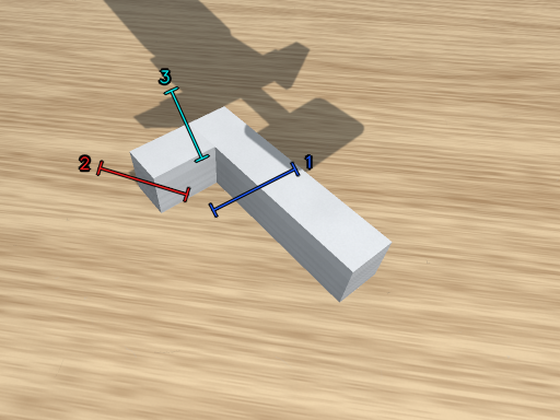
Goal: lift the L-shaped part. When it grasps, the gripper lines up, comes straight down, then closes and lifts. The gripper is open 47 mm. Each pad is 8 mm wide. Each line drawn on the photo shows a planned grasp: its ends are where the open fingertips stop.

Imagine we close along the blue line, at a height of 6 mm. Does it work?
Yes
